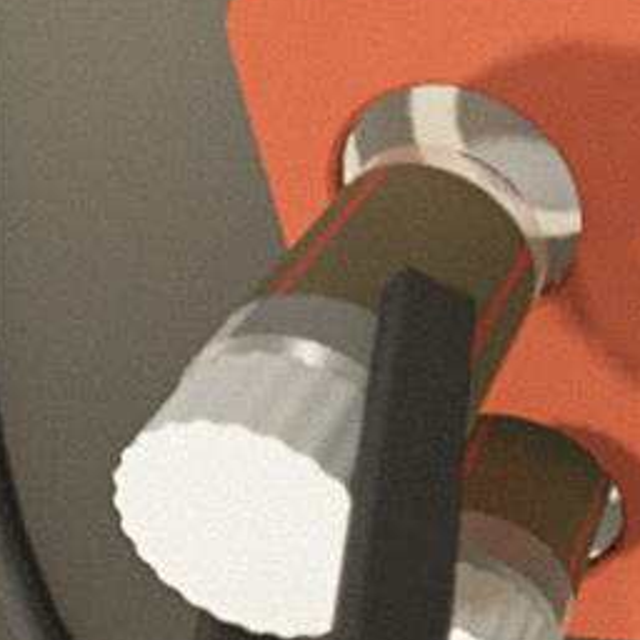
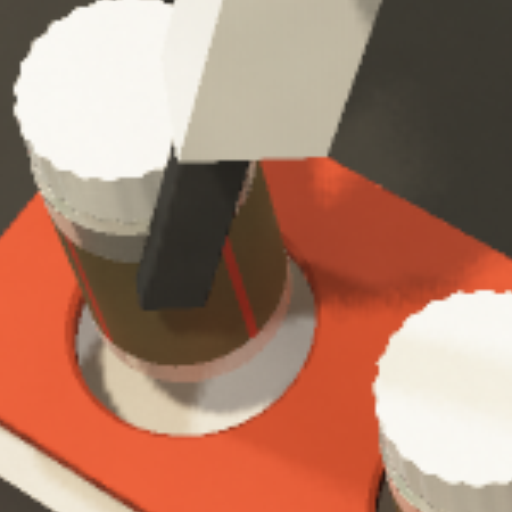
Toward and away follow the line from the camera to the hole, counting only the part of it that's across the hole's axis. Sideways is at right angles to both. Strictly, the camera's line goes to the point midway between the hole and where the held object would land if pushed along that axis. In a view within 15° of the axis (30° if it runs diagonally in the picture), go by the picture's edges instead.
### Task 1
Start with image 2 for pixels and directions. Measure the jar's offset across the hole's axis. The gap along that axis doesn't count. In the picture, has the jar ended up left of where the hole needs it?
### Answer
No
